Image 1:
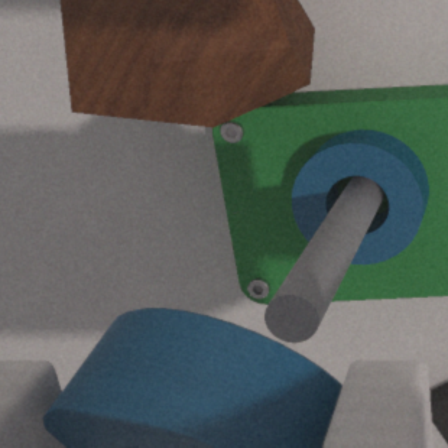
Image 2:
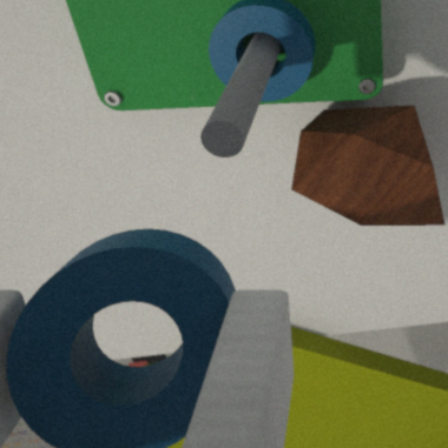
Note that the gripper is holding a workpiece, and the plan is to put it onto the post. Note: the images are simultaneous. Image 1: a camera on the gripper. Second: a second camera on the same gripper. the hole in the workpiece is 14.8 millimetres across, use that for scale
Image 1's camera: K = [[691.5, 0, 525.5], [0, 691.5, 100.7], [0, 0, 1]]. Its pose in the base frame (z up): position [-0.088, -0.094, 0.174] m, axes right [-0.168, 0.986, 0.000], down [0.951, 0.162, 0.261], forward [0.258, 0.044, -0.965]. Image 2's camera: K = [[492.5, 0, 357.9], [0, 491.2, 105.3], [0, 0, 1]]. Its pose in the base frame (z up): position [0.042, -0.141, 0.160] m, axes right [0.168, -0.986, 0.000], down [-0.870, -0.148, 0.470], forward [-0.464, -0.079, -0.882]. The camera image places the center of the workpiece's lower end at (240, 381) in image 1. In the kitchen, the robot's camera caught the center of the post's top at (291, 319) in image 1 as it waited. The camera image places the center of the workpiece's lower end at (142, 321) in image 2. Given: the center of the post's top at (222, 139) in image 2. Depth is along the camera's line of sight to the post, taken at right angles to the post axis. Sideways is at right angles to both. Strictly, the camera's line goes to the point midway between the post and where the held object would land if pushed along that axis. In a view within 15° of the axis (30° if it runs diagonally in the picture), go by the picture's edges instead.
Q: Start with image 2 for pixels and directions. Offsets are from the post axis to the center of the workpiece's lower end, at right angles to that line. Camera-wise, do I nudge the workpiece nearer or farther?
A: nearer
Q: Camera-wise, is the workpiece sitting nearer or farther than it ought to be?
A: farther
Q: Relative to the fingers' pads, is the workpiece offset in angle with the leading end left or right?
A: left
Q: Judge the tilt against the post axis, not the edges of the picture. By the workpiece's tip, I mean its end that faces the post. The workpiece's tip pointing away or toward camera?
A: away
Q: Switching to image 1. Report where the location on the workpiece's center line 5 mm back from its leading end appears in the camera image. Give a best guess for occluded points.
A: (216, 425)
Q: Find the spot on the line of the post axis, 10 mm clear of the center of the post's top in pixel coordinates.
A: (270, 356)
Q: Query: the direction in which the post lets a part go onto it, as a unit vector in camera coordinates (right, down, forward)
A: [0.00, -0.26, 0.97]
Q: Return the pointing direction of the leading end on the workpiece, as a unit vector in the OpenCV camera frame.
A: [0.22, -0.66, 0.71]
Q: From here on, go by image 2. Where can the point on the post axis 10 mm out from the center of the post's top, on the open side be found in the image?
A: (209, 167)
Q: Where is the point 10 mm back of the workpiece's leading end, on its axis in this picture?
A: (128, 351)
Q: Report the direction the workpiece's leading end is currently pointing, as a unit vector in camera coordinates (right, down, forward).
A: [-0.22, -0.01, 0.97]
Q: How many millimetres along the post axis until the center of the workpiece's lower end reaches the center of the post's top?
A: 34.0 mm
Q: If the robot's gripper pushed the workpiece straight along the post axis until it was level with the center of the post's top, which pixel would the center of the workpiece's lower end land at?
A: (201, 191)
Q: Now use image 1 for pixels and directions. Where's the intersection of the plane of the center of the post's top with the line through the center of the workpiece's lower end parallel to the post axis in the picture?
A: (324, 244)
